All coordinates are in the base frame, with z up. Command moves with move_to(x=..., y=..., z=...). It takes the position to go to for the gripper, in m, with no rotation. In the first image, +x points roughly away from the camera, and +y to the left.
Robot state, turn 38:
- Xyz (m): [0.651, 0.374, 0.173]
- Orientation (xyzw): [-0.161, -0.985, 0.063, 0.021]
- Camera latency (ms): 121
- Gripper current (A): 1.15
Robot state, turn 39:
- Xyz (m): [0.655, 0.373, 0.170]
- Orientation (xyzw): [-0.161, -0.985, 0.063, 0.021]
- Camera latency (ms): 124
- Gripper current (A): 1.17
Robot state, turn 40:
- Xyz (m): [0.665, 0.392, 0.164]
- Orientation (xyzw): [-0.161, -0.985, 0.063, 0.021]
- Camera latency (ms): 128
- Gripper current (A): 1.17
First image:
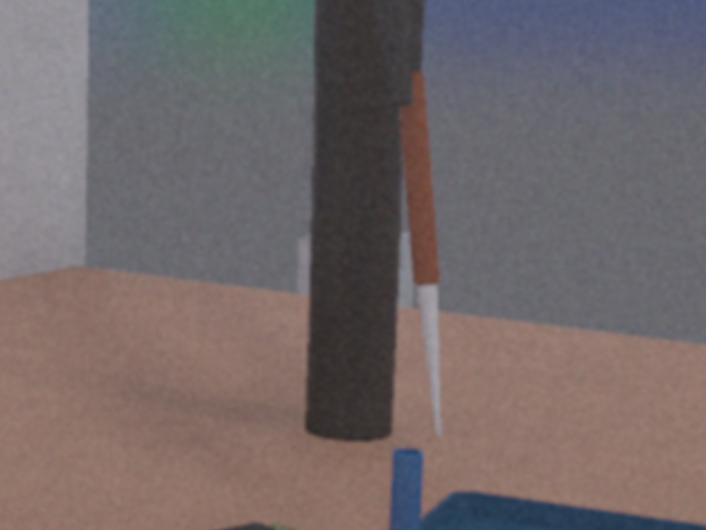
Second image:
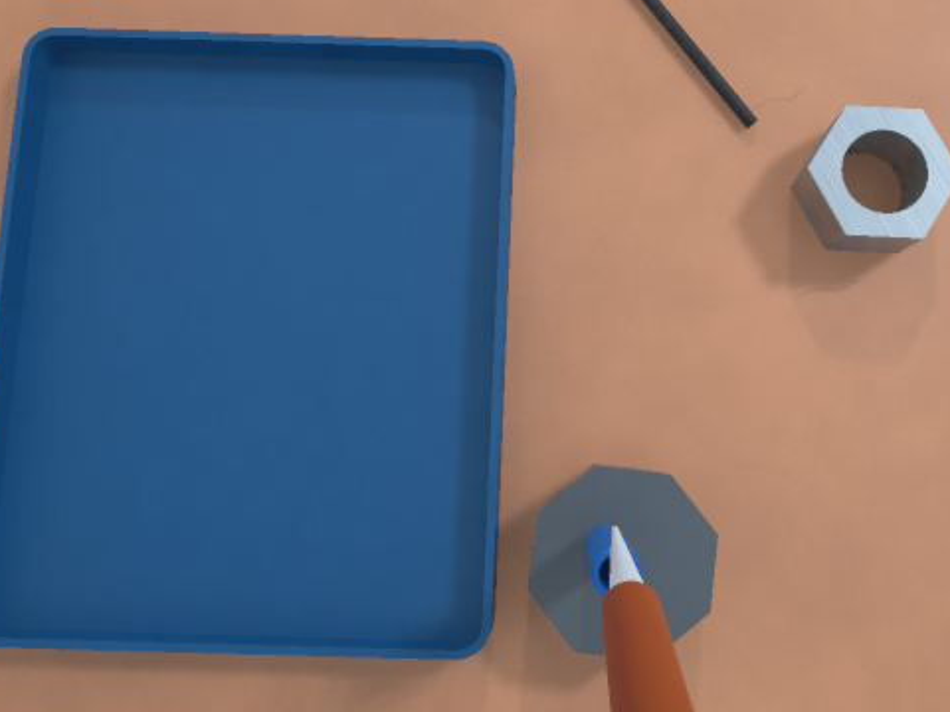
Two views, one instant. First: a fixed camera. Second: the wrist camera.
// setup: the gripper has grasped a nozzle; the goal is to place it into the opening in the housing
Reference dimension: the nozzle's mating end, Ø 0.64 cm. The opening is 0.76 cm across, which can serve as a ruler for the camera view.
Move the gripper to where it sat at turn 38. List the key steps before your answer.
Now at [0.665, 0.392, 0.164]
Move by [-0.014, -0.018, 0.009]
x: 0.665 - 0.014 = 0.651
y: 0.392 - 0.018 = 0.374
z: 0.164 + 0.009 = 0.173
Answer: move_to(x=0.651, y=0.374, z=0.173)

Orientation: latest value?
[-0.161, -0.985, 0.063, 0.021]
